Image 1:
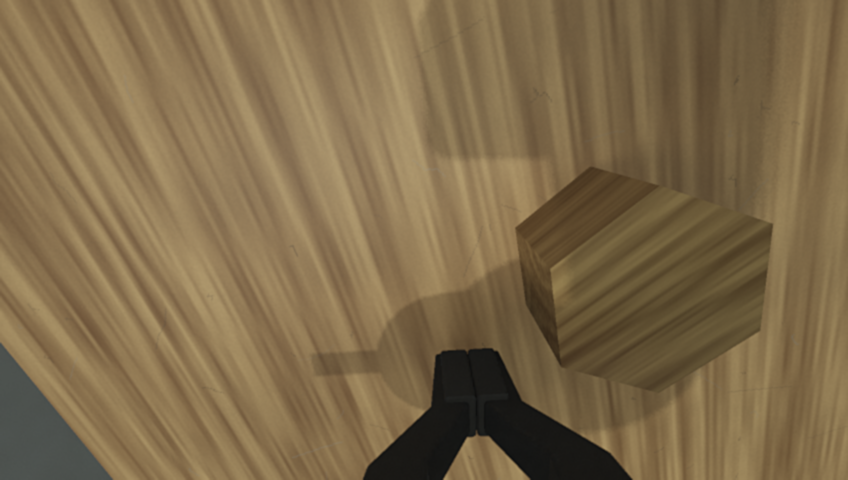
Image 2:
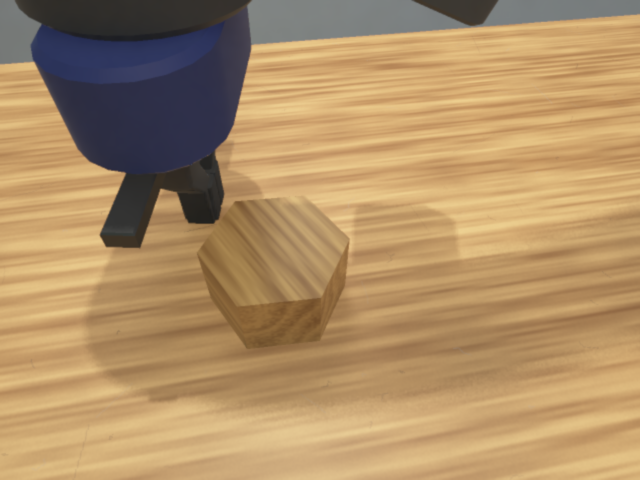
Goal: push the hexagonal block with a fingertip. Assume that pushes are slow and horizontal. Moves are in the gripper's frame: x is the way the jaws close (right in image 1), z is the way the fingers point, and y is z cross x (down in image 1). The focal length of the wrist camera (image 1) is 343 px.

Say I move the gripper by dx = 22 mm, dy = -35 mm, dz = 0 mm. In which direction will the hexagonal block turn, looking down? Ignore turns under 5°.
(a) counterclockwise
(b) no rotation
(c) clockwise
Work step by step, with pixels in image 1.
The push goes from (467, 367) to (540, 263).
In image 1, it goes mostly up.
The center of mass is at (622, 273). Projected to the push's height, it's at (603, 258).
The push's line passes left of the center of mass.
Pushing up, left of the center of mass, turns it clockwise.
Answer: c

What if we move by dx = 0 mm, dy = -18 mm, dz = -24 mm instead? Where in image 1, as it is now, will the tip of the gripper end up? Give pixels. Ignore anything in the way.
(478, 373)

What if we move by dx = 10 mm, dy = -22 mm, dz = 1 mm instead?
(499, 303)

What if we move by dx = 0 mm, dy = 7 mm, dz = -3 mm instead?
(468, 390)
